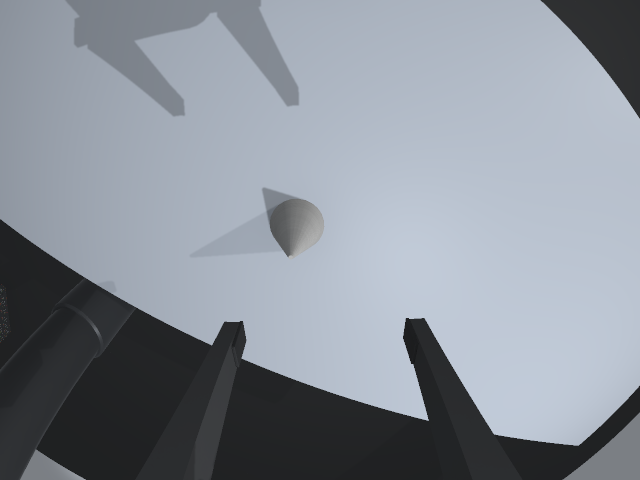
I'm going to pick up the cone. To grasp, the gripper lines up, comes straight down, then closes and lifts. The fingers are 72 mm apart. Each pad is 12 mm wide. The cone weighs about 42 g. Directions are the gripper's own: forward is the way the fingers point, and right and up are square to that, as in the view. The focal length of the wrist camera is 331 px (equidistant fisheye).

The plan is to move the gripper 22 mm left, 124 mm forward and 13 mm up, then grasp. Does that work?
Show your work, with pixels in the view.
Open fingertips: (247, 216) and (340, 214)
Their height above the table: 42 mm
Way in: clear.
Between the pads: nothing. They close 8 mm to the side of it.
Answer: No.
